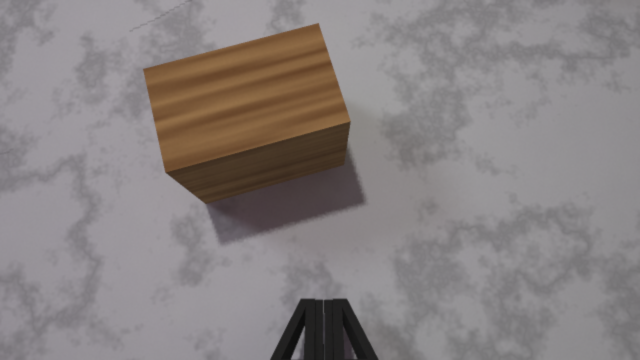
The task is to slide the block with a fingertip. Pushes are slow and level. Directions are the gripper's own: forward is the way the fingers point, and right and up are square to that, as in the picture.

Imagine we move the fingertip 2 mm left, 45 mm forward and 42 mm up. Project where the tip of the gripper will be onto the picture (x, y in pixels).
(316, 119)

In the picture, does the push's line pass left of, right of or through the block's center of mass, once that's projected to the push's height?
Right of it

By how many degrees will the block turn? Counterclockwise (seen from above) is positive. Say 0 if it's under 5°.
32
